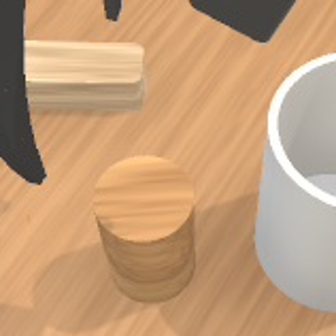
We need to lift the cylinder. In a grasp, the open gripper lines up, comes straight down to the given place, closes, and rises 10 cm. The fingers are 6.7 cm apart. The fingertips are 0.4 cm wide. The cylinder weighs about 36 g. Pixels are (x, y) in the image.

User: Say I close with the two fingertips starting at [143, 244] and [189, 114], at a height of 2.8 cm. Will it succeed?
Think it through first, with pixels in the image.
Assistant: Way in: a finger hits the cylinder at [142, 212].
Answer: No
